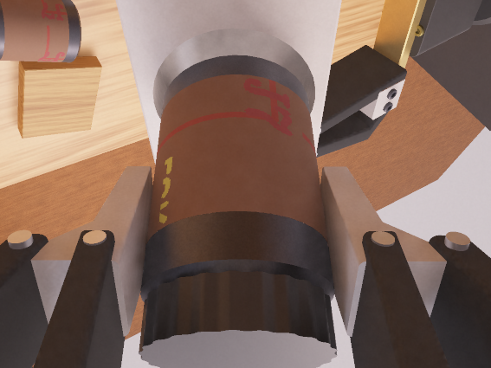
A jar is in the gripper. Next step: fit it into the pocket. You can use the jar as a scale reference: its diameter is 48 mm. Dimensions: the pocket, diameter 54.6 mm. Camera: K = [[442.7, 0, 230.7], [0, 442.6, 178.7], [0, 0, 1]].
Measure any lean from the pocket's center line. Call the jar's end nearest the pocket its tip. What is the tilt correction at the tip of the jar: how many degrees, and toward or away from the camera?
6° away from the camera
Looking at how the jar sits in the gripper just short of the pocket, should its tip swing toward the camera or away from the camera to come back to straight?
Its tip should swing 6° away from the camera.
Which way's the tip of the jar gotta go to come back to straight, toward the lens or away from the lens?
Away
